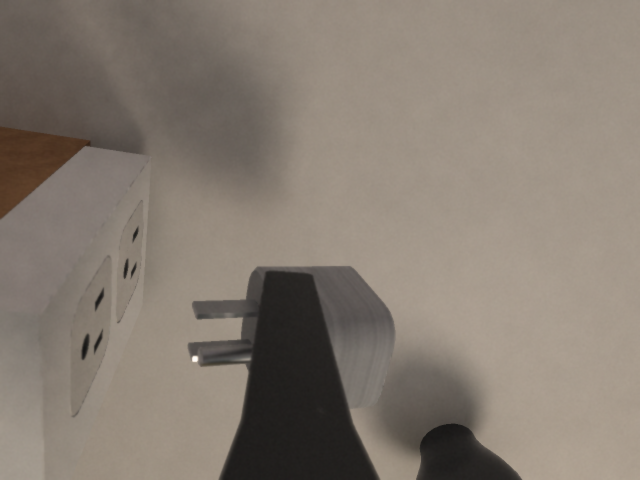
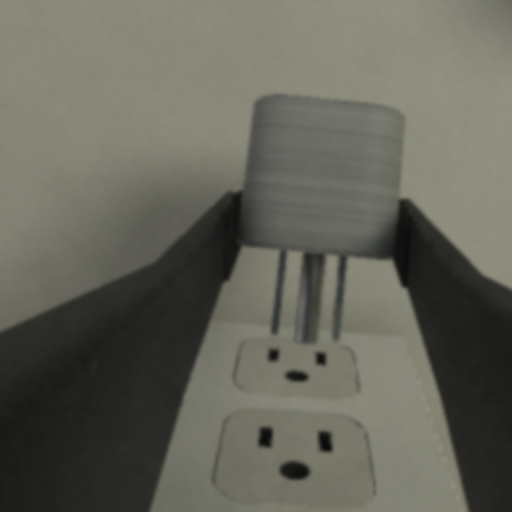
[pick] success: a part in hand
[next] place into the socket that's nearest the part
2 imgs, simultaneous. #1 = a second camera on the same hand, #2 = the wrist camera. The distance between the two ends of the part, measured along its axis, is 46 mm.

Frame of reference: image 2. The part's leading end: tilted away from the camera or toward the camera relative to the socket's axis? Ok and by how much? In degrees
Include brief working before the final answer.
If it were straight, the part would be seen about 66° from end-on
It's seen about 83° from end-on
Its back end leans 83 - 66 = 17° away from the camera, so its leading end points toward the camera
Final answer: toward, 17°

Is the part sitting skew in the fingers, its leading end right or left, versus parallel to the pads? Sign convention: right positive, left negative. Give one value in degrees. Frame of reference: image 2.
-3

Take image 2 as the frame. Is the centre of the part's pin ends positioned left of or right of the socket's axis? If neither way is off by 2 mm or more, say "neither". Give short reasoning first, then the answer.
Leading end at [305, 339], socket at [295, 453]
Gap along the axis ≈ 24.5 mm
Pushed straight in, it lands at [292, 454]
Its miss has a component of 2.5 px left
Scale that way ≈ 4.88 px/mm
Offset = 2.5 / 4.88 = 0.5 mm
Final answer: neither

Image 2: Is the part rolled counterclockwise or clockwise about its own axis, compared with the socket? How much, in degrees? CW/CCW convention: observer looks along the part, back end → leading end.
clockwise, 1°
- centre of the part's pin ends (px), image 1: [194, 343]
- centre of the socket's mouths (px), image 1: [92, 332]
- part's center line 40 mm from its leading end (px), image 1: [340, 334]
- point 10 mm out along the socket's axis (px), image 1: [135, 337]
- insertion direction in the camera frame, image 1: [-0.98, -0.14, -0.14]
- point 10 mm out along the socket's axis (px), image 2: [300, 406]
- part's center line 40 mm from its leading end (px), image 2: [325, 144]
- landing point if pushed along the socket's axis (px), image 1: [92, 331]
